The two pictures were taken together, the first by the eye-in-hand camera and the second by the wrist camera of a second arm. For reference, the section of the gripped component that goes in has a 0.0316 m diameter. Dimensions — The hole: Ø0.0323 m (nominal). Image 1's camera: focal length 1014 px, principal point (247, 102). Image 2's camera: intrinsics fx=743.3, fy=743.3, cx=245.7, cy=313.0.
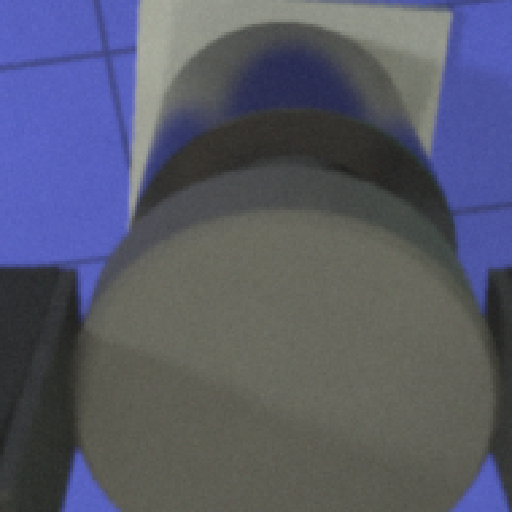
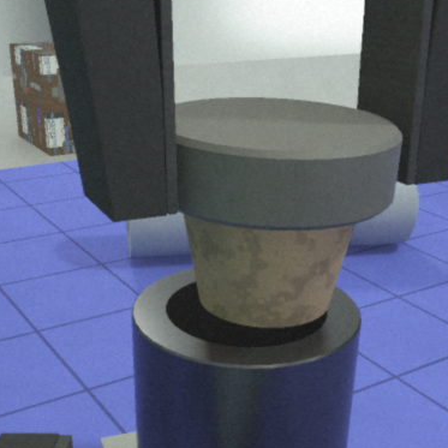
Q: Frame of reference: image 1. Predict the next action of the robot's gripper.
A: Move the gripped component 1.6 mm right and 3.7 mm to the far side. Then slide it straight in.
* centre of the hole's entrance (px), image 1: (292, 264)
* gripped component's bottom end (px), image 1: (279, 253)
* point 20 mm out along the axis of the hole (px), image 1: (299, 345)
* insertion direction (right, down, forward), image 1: [0.00, -0.33, 0.94]
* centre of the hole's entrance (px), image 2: (246, 307)
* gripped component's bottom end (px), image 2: (264, 297)
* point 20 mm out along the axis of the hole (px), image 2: (250, 212)
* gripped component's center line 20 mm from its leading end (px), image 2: (270, 198)
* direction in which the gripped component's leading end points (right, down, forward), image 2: [-0.04, 0.89, 0.45]
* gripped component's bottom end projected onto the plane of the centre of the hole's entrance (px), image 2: (263, 313)
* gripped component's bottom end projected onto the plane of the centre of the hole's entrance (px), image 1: (278, 241)
